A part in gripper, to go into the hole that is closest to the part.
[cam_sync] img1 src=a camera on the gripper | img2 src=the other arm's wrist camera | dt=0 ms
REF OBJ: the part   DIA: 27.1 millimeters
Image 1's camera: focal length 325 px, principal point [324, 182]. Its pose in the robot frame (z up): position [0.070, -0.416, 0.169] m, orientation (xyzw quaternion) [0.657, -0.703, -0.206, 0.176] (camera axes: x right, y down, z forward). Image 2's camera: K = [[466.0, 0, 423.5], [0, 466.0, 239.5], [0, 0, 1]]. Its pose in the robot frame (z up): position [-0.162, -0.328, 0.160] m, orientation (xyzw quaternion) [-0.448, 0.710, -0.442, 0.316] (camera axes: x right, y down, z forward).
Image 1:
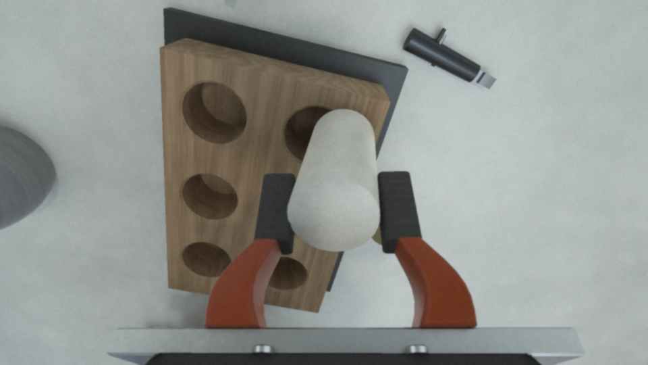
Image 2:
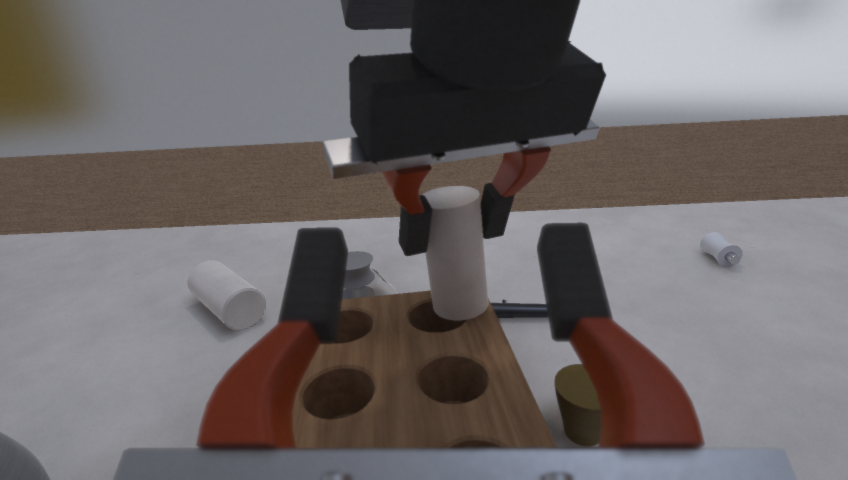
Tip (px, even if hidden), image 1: [343, 138]
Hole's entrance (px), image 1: [315, 137]
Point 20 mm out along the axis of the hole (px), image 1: [312, 158]
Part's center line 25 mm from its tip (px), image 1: [339, 164]
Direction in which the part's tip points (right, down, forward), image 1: [0.10, -0.52, 0.85]
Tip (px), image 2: [460, 305]
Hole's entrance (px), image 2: [437, 314]
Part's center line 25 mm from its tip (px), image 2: [455, 261]
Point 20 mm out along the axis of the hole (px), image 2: [435, 277]
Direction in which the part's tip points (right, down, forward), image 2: [0.13, 0.89, 0.43]
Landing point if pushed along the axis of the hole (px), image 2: [460, 307]
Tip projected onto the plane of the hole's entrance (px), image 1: [343, 136]
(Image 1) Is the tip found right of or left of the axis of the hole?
Right
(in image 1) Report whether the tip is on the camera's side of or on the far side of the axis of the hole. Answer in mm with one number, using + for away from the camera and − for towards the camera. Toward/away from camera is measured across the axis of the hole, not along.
-0.7
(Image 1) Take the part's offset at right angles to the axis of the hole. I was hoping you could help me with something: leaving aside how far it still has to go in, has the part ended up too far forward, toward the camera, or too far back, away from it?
forward
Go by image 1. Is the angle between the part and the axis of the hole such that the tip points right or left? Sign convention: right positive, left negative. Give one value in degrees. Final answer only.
5
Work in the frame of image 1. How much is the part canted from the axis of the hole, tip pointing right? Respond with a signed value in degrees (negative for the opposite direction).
5
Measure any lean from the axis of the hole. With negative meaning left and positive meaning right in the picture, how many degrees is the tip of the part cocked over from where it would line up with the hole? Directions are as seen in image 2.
4°
